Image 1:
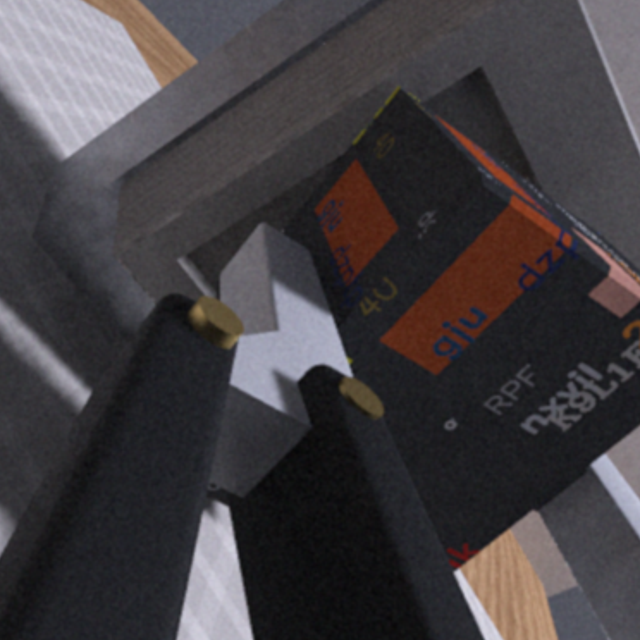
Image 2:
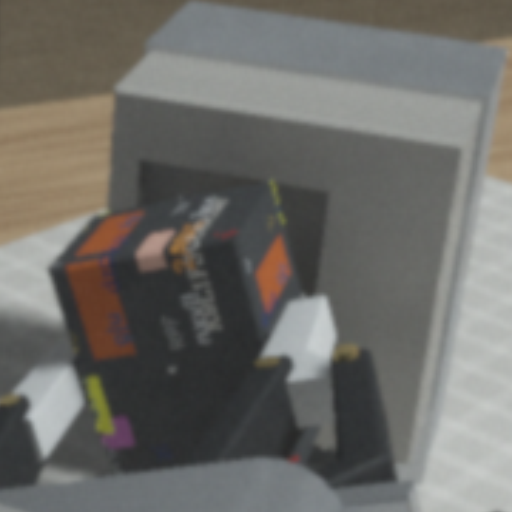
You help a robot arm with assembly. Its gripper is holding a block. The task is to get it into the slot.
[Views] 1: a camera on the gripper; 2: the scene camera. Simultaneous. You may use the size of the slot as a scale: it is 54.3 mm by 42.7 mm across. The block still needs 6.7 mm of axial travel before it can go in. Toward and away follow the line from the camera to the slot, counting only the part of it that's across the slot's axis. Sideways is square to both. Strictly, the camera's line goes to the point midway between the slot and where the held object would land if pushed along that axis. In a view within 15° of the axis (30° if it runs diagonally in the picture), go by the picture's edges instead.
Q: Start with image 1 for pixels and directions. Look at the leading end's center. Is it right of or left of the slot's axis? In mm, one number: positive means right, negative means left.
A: -2

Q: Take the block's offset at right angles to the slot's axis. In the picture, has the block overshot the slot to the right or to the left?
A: It has overshot to the left.

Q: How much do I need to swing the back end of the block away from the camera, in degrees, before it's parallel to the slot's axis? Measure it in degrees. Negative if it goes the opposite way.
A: 0

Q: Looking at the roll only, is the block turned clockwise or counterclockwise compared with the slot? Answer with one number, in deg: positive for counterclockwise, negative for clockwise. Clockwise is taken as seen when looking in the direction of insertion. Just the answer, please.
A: 21

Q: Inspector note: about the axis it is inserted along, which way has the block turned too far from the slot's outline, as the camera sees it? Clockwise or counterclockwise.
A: counterclockwise
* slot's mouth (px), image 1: (381, 267)
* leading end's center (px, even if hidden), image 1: (381, 293)
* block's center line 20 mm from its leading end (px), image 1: (416, 365)
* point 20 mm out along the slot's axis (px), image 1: (414, 332)
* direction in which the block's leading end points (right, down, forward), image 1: [-0.01, -0.54, 0.84]
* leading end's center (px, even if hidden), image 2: (214, 308)
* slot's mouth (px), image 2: (221, 288)
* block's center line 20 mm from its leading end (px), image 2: (191, 344)
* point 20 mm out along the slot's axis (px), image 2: (199, 324)
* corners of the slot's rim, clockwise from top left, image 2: (139, 159), (329, 191), (299, 412), (122, 376)
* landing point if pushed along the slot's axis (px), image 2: (221, 296)
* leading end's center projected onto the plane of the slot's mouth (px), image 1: (371, 273)
